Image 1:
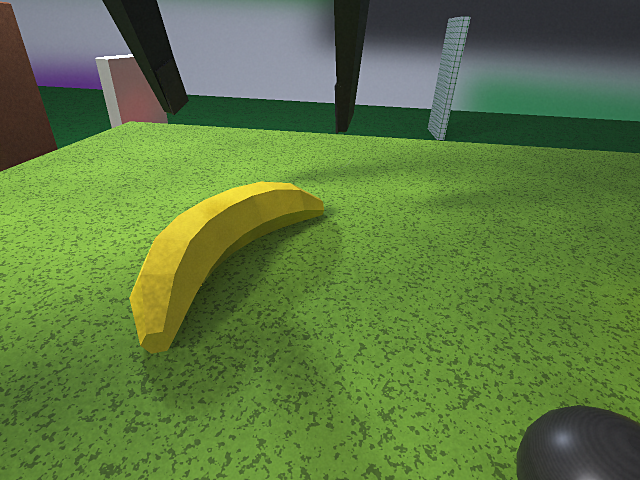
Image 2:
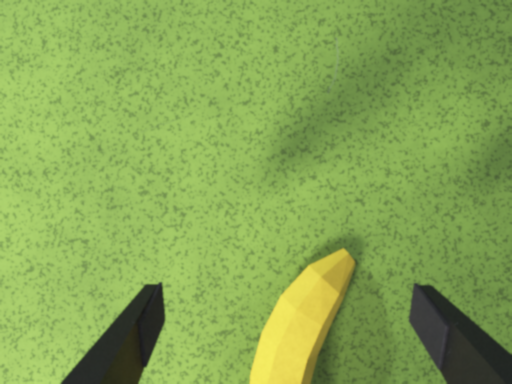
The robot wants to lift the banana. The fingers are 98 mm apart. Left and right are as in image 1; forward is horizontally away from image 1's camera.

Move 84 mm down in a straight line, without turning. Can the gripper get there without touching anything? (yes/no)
no
